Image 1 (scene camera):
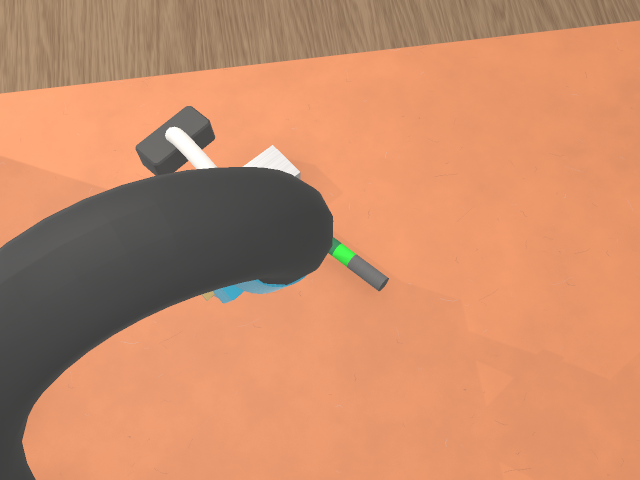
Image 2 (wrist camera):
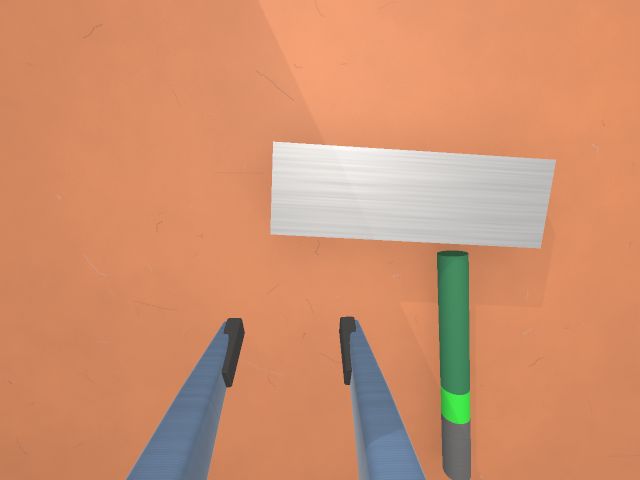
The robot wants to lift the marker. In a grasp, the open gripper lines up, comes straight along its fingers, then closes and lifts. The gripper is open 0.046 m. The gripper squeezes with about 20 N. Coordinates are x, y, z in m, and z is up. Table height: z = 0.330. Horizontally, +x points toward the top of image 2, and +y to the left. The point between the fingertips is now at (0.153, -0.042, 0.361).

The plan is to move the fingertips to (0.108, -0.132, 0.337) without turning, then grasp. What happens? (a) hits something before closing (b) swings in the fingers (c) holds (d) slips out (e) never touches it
c

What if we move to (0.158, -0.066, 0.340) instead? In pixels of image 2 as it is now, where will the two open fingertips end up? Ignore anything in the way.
(295, 298) and (377, 297)

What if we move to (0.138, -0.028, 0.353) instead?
(222, 344) and (311, 342)
